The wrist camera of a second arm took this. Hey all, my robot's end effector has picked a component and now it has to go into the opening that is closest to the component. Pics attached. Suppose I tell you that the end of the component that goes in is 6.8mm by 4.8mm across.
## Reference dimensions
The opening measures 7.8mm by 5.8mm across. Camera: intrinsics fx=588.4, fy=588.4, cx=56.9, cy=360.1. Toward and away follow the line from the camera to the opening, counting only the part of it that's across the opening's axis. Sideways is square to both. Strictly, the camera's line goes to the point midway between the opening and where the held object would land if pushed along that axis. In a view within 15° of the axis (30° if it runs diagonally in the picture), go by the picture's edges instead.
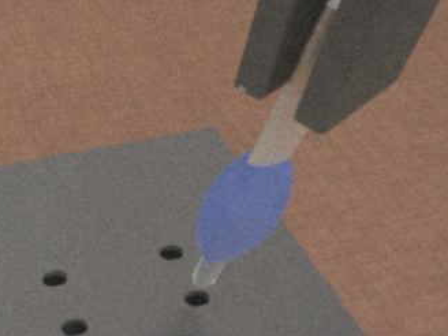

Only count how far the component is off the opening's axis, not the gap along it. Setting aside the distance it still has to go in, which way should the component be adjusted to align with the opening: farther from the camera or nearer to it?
Farther
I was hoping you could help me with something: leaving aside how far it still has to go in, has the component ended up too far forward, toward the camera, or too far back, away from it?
forward
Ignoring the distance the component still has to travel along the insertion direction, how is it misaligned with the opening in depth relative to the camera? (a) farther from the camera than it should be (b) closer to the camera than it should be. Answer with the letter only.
b
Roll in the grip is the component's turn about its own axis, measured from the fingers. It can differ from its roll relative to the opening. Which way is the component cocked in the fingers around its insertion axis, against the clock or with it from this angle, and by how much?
With the clock, 25.6°
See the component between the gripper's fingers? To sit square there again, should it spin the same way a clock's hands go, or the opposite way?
It should spin the opposite way to a clock's hands, by 25.6°.
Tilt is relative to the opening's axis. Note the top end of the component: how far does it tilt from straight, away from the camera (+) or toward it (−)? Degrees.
-6.7°
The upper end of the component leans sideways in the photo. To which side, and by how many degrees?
Right, 5.7°
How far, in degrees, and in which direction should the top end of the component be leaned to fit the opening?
5.7° to the left
